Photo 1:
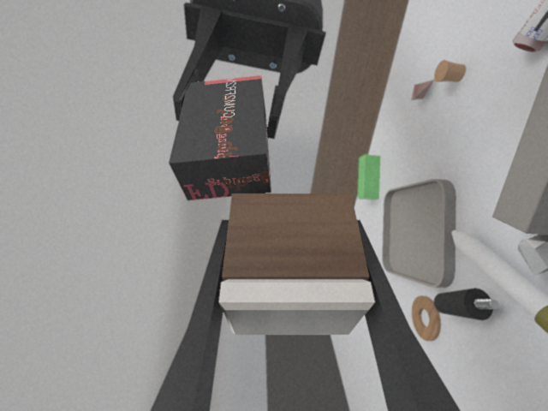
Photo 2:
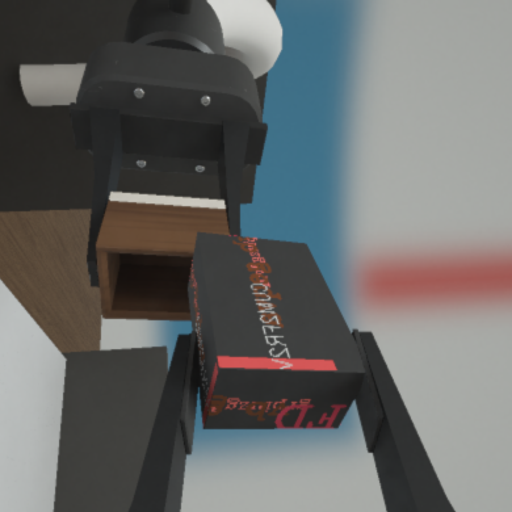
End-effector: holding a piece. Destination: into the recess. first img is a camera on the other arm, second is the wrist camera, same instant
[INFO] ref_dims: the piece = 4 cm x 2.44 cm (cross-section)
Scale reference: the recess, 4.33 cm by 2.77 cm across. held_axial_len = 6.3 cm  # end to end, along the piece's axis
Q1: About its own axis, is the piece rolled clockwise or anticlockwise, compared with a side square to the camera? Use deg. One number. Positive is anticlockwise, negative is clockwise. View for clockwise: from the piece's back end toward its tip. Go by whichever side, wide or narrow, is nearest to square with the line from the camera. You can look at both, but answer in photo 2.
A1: -26
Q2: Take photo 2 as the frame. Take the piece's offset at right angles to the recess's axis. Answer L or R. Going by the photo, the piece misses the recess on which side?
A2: R
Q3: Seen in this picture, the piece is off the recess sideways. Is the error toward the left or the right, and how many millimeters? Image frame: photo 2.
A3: Toward the right, 31.4 mm
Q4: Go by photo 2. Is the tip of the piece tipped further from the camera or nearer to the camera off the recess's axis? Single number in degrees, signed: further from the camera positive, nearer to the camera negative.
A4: -1
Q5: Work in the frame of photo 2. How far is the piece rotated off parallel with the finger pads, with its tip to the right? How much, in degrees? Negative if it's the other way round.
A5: -9
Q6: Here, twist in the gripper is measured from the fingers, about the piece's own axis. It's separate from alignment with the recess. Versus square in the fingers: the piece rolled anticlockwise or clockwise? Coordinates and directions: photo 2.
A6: Clockwise
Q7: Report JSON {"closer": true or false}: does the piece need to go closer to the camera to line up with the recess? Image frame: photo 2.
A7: {"closer": false}
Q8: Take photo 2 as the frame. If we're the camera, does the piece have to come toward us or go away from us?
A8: away from us
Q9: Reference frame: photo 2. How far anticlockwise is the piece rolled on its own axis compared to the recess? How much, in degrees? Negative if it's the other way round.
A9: -5
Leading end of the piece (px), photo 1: (223, 179)
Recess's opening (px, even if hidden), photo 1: (289, 216)
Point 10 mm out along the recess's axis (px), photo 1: (289, 200)
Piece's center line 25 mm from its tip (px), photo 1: (226, 142)
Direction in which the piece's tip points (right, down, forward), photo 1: [0.06, 0.78, -0.62]
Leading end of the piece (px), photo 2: (246, 266)
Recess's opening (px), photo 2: (165, 287)
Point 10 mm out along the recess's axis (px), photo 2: (164, 303)
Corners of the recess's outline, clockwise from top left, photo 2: (106, 254), (222, 261), (216, 316), (110, 313)
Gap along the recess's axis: 7.8 mm
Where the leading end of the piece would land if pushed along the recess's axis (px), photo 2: (243, 254)
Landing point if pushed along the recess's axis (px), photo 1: (221, 193)
